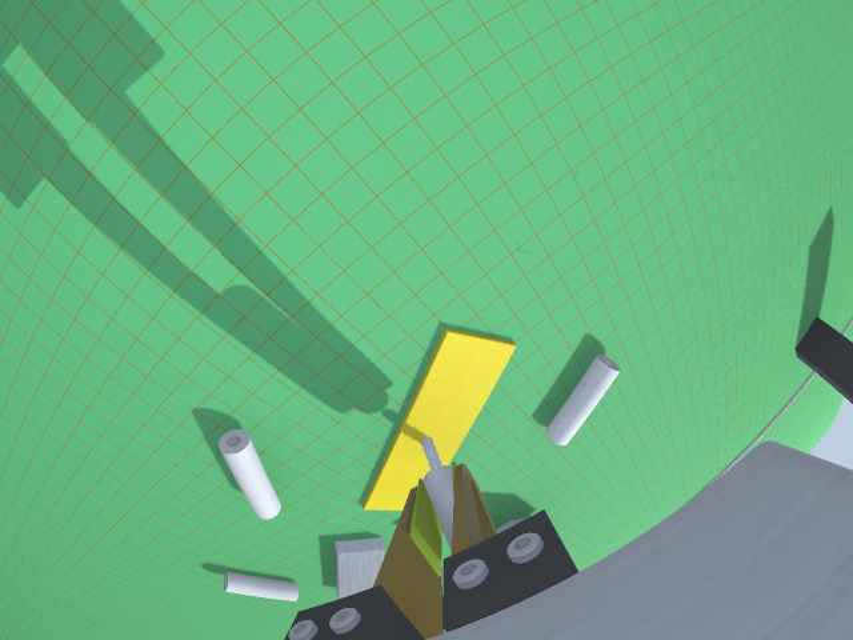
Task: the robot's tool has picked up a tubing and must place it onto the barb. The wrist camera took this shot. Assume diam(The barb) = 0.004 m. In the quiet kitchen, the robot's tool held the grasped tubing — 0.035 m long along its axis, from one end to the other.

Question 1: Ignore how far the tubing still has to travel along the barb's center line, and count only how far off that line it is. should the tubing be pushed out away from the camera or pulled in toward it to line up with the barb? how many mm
pushed out away from the camera, 2 mm
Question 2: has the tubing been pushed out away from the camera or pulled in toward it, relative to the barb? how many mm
pulled in toward the camera, 2 mm
